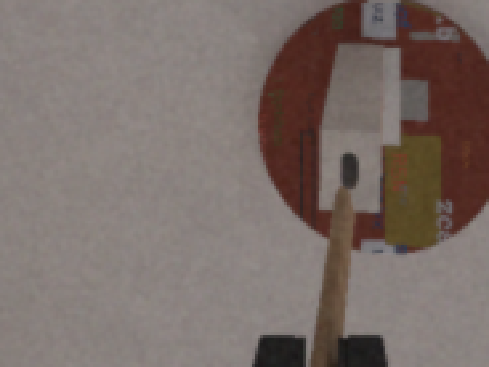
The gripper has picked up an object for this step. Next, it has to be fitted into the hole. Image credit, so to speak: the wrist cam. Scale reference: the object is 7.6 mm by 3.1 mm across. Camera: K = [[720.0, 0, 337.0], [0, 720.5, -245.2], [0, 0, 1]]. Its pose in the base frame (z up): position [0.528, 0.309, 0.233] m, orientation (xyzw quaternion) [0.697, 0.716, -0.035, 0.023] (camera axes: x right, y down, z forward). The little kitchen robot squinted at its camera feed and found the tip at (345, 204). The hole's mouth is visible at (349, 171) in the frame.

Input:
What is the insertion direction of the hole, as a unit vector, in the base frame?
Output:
[0.00, 0.00, -1.00]
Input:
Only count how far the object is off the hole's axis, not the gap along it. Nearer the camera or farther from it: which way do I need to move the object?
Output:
Farther from it.
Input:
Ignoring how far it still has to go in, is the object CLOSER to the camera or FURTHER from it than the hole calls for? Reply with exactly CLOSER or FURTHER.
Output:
CLOSER
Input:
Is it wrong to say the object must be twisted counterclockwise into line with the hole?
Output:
Yes
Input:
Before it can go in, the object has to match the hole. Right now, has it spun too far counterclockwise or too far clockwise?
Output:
counterclockwise
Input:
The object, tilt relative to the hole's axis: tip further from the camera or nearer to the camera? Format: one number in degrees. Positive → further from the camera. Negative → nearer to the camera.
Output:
3.1
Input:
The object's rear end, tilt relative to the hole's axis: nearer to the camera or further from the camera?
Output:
nearer
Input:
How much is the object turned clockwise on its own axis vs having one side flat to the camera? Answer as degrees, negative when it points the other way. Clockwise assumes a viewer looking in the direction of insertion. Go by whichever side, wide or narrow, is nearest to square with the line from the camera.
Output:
-21.3
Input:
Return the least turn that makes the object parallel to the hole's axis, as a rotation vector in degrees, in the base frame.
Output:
[0, 3, 0]
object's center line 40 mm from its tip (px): (328, 341)
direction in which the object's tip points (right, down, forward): [0.08, 0.07, 0.99]
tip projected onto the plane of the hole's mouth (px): (350, 164)
